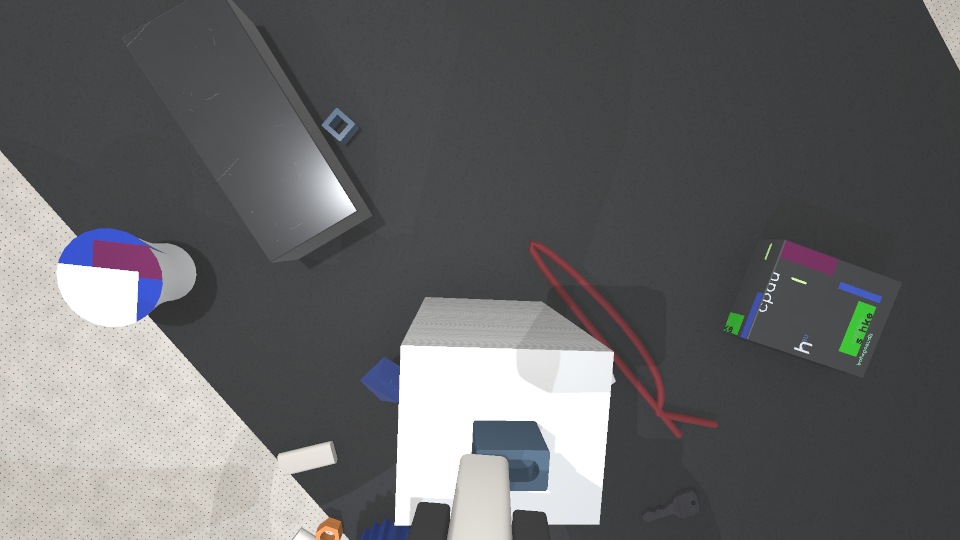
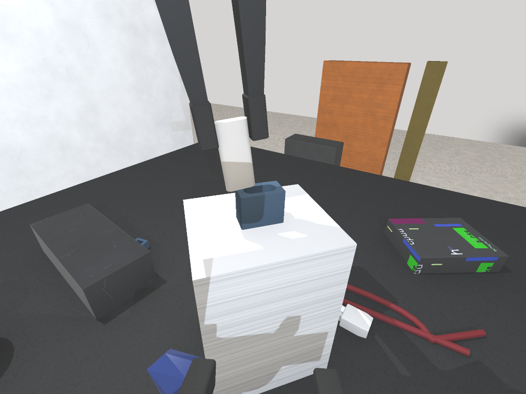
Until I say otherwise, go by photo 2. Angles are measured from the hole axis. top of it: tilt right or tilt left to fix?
right
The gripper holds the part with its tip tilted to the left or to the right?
The tip is tilted to the right.
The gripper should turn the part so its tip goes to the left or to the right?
So the tip goes to the left.
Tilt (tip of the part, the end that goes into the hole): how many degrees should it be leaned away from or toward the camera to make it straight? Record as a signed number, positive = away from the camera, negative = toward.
-2°
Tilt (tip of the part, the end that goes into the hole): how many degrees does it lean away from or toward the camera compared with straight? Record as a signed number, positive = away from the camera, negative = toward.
2°
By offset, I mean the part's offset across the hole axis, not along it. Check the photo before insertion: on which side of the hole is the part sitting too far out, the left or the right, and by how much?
The left, 11 mm
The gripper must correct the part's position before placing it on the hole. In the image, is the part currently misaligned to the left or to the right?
To the left
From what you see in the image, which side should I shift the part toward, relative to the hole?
The right
